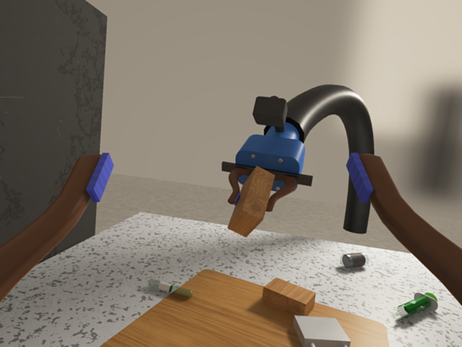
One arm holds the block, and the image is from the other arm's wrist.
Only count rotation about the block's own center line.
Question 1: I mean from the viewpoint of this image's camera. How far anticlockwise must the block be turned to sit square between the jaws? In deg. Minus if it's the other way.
+27
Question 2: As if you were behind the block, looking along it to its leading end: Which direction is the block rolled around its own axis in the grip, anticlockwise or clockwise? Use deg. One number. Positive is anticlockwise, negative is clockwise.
+27
